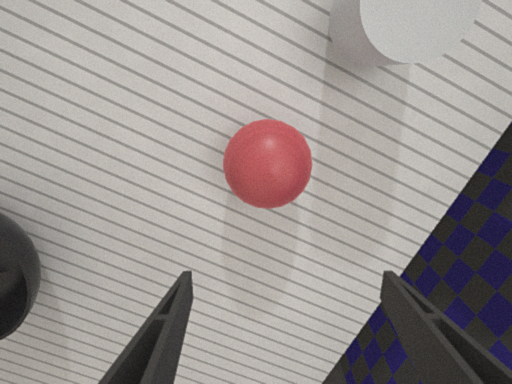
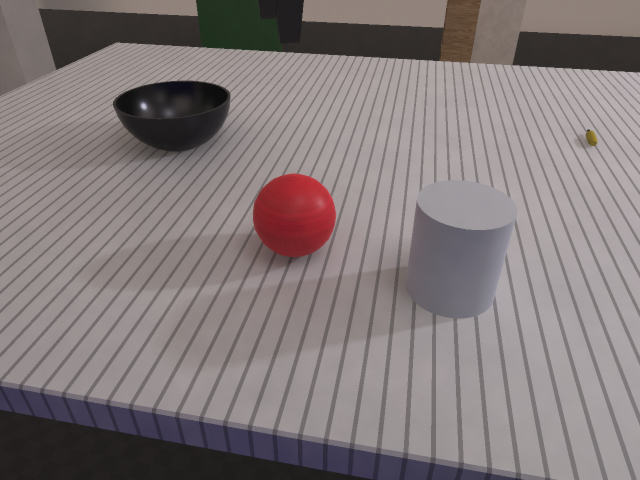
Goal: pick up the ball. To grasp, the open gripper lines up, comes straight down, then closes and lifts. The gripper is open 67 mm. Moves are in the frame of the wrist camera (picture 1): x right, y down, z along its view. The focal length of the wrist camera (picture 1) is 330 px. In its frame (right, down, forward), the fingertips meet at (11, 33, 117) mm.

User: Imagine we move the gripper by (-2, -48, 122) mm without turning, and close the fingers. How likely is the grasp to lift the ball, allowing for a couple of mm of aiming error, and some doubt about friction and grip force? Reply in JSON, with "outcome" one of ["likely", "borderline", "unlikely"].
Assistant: {"outcome": "borderline"}
